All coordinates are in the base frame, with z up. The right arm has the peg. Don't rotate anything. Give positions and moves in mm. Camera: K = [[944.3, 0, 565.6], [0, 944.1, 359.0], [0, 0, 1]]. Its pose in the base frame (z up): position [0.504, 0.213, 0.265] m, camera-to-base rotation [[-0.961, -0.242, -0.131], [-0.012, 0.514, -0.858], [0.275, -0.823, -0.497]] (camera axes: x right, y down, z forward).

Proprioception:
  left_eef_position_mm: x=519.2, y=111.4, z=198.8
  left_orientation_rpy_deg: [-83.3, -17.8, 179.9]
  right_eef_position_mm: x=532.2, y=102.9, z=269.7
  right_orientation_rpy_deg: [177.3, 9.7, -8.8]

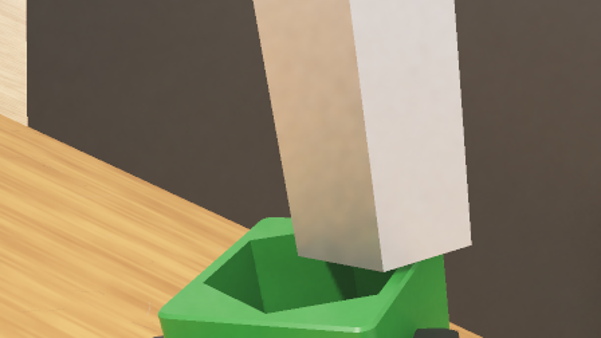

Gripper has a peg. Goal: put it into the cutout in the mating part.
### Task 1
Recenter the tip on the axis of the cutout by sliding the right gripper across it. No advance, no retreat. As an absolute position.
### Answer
x=539.9, y=110.9, z=267.4

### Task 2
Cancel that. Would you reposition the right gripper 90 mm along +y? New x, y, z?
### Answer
x=532.2, y=192.9, z=269.7
